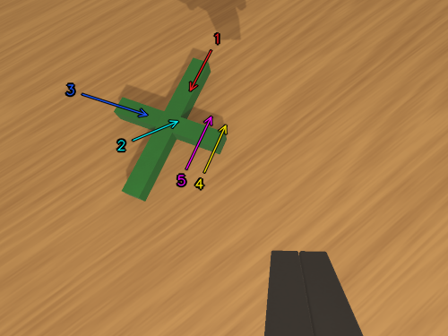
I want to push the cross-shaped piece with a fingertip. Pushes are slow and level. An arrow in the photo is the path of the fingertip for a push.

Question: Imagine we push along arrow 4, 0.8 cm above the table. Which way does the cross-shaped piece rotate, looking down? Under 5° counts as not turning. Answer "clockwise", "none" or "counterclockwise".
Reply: counterclockwise
